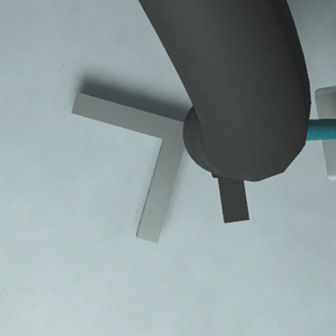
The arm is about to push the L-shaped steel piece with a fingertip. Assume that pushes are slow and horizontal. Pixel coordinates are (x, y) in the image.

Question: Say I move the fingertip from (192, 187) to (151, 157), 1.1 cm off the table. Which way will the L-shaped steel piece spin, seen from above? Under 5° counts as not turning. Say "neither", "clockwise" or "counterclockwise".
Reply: neither
